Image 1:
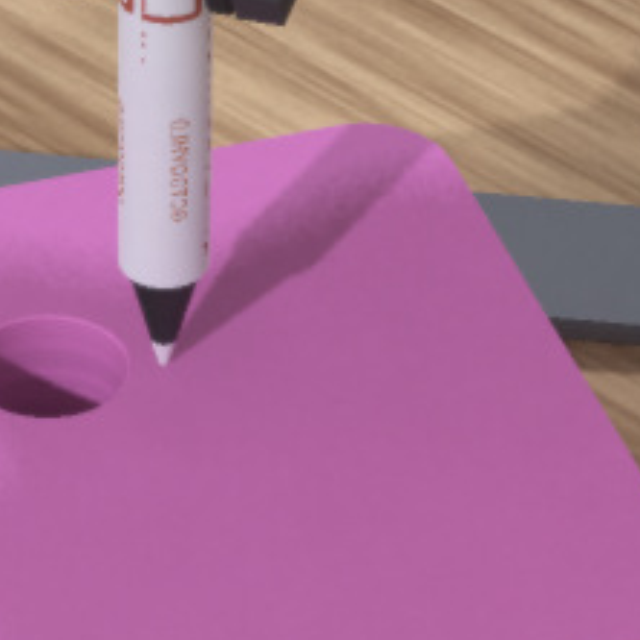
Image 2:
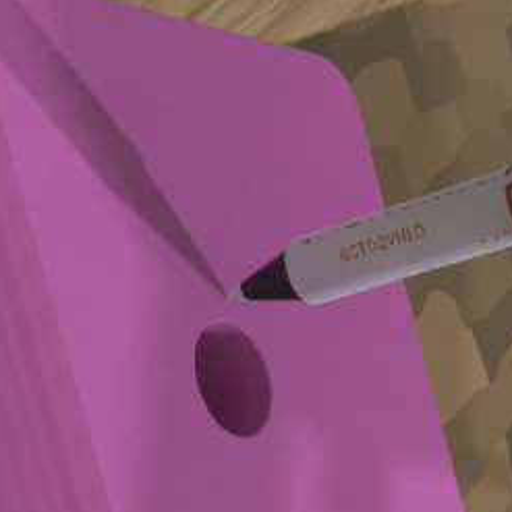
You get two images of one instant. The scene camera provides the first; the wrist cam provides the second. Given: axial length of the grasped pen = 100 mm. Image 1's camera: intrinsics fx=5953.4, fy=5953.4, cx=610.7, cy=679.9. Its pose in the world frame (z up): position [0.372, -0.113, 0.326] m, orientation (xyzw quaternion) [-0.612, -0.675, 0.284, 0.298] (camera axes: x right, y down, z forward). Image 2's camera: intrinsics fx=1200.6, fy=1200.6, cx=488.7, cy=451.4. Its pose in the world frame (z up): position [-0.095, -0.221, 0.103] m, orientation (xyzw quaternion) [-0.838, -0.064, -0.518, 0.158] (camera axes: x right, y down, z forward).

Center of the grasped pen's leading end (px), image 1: [163, 362]
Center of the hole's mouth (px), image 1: [47, 365]
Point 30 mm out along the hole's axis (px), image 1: [44, 60]
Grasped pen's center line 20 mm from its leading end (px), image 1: [164, 161]
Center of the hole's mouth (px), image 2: [235, 378]
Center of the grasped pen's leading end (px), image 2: [227, 296]
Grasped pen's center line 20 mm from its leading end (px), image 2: [383, 247]
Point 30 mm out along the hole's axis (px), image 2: [480, 309]
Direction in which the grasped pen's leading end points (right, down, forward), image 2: [-0.89, 0.20, 0.41]
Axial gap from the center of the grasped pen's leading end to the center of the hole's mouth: 0 mm
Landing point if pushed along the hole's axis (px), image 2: [226, 296]
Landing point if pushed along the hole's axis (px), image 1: [163, 363]

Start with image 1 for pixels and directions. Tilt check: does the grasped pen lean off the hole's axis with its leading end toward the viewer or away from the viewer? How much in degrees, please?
0°

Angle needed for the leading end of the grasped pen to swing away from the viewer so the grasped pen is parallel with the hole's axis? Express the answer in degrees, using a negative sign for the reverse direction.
0

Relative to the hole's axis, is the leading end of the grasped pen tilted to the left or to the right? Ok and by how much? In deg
0°

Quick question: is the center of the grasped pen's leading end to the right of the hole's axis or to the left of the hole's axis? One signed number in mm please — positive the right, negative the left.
9

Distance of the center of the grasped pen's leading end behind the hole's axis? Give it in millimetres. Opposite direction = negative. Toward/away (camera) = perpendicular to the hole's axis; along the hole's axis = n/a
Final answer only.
0

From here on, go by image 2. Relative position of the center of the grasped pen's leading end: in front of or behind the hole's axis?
Behind
